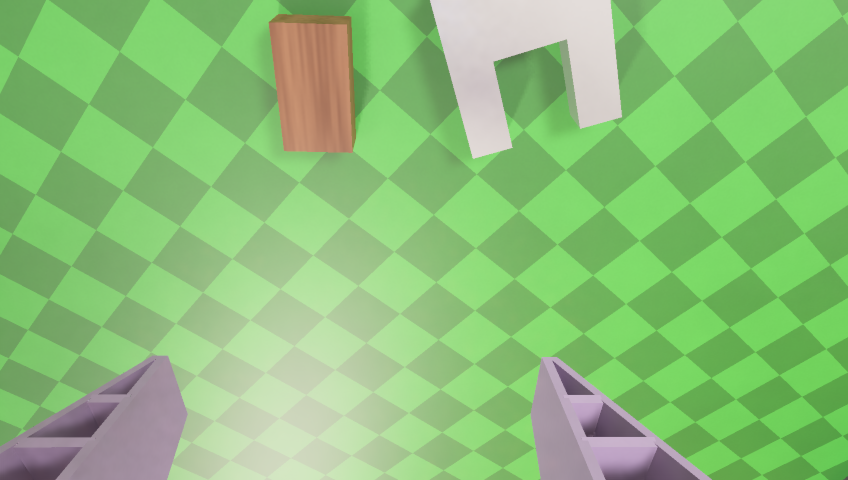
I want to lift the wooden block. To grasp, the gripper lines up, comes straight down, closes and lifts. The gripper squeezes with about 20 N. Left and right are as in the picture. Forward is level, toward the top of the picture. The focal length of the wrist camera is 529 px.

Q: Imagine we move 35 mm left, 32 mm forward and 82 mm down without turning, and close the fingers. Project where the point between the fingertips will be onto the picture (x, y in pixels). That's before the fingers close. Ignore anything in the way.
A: (254, 91)

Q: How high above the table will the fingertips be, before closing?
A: 5 mm

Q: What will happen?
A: It's held firmly, and lifts cleanly.

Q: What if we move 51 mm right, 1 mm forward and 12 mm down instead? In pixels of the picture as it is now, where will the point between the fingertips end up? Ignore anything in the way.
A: (602, 338)

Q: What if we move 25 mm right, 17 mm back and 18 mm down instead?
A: (474, 377)

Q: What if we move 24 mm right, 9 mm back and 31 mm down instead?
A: (465, 313)
